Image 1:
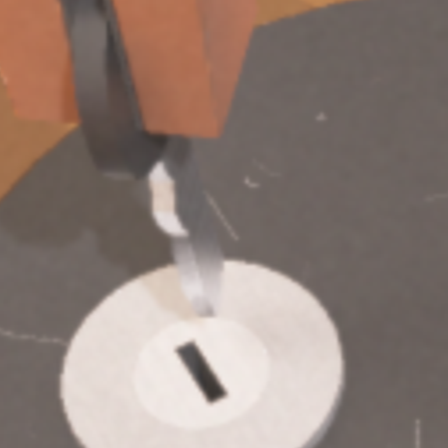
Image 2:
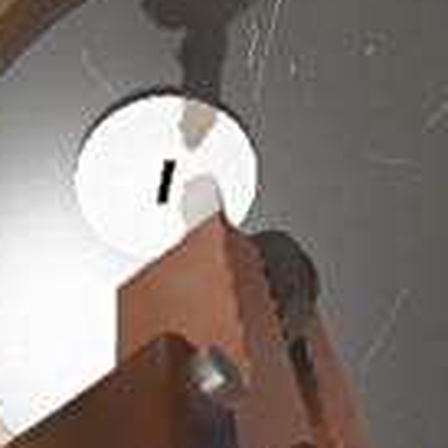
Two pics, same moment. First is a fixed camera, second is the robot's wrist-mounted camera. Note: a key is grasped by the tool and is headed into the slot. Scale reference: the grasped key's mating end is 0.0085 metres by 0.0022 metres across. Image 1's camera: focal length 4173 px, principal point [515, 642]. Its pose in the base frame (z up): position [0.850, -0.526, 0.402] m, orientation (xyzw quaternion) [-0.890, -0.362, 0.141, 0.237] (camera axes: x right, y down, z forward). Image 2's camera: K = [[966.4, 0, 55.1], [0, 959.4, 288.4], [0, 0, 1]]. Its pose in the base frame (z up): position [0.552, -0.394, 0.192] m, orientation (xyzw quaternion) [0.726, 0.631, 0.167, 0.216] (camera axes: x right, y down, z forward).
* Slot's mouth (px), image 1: [201, 372]
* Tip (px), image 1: [209, 307]
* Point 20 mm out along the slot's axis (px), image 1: [173, 259]
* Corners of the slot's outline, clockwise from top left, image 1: [172, 349], [193, 339], [230, 396], [209, 406]
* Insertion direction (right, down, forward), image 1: [0.08, 0.52, 0.85]
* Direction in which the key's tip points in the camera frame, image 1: [0.11, 0.55, 0.83]
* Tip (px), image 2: [191, 184]
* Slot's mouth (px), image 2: [165, 182]
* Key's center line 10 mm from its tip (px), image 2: [197, 210]
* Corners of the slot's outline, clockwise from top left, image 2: [163, 157], [178, 159], [168, 206], [153, 204]
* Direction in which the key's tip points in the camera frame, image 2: [0.04, -0.48, 0.87]
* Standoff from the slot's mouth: 0.0060 m
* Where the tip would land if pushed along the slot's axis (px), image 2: [188, 169]
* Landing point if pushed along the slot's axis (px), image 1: [217, 340]

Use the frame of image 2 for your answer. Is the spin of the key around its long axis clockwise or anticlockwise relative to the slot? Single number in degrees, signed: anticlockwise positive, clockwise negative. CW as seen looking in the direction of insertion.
-40

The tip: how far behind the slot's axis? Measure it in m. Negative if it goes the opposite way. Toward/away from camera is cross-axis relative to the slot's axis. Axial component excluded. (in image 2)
-0.0016
